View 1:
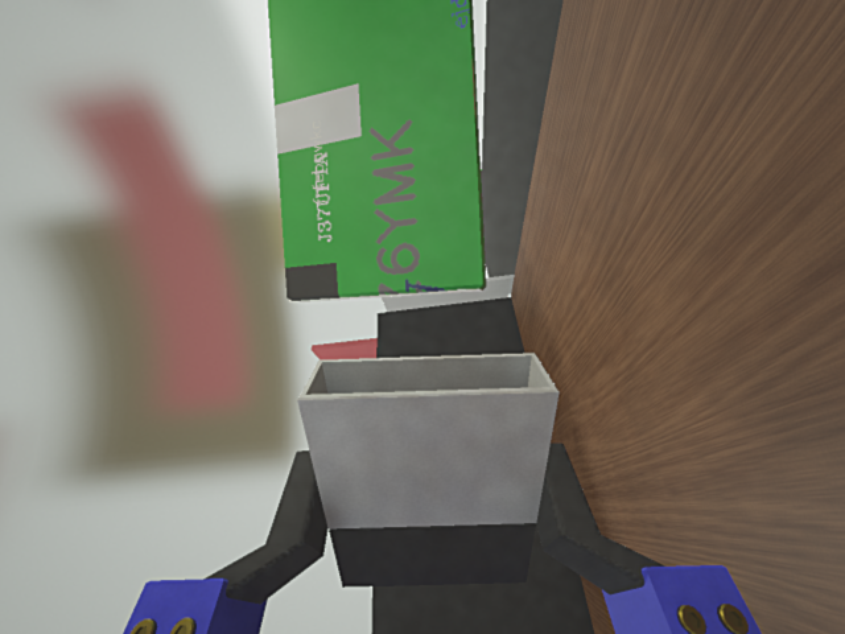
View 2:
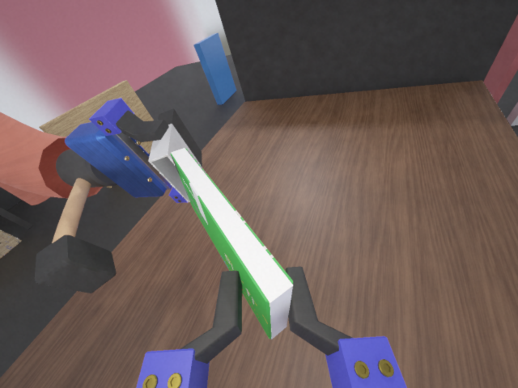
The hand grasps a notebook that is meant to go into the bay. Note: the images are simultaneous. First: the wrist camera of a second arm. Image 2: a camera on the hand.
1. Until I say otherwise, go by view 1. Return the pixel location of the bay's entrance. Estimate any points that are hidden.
[427, 373]
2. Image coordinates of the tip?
[385, 296]
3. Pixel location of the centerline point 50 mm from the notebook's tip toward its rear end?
[374, 117]
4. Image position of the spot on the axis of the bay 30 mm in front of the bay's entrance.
[423, 258]
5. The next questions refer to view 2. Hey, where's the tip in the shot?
[189, 179]
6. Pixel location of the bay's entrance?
[179, 181]
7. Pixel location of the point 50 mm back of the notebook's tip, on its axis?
[213, 217]
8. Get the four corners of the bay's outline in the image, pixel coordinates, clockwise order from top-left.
[151, 162], [167, 156], [201, 197], [188, 201]
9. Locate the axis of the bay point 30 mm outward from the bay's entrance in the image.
[177, 207]
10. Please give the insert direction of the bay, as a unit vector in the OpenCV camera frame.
[-0.21, -0.75, 0.63]
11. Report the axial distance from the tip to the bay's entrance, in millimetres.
15.3 mm
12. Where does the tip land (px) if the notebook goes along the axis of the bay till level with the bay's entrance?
[189, 167]
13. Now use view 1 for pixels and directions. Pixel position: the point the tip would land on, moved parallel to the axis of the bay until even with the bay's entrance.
[389, 343]
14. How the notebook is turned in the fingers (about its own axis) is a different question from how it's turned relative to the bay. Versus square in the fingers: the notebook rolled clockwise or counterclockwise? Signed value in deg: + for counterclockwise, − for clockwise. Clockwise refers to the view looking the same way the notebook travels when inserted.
1
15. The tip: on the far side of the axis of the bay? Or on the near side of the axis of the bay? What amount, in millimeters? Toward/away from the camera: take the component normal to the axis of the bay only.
far side, 17.2 mm
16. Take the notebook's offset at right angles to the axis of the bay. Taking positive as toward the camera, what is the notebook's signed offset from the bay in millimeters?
-17.2 mm
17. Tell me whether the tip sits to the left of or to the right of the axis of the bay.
left
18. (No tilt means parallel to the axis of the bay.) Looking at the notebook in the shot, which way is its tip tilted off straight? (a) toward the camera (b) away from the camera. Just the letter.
a
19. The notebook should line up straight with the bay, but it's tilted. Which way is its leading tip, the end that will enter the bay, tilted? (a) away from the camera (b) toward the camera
b
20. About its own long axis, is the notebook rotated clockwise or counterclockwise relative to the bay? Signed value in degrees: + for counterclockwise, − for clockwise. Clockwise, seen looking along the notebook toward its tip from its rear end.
-15
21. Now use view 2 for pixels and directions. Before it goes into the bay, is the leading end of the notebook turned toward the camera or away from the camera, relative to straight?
away
